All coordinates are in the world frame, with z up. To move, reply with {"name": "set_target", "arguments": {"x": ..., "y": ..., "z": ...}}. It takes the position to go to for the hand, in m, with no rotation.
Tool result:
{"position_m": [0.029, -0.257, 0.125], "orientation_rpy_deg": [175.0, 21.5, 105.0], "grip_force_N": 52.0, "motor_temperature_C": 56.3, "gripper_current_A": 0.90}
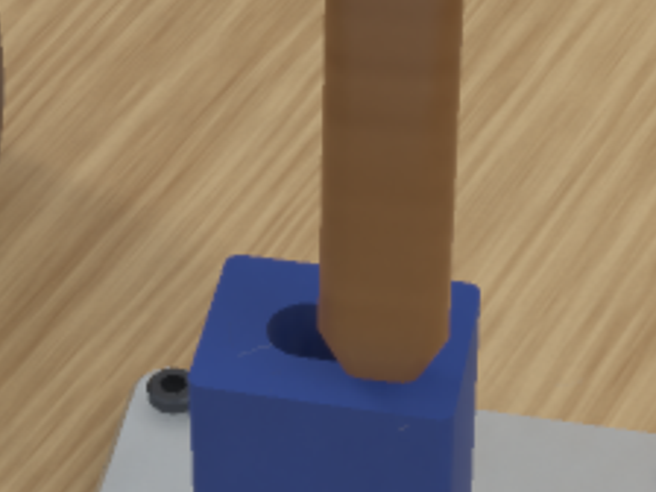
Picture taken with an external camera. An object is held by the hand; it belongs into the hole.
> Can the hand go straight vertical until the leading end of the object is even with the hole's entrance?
{"name": "set_target", "arguments": {"x": 0.029, "y": -0.257, "z": 0.124}}
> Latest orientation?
[175.0, 21.5, 105.0]
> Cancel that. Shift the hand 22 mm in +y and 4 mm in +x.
{"name": "set_target", "arguments": {"x": 0.033, "y": -0.235, "z": 0.125}}
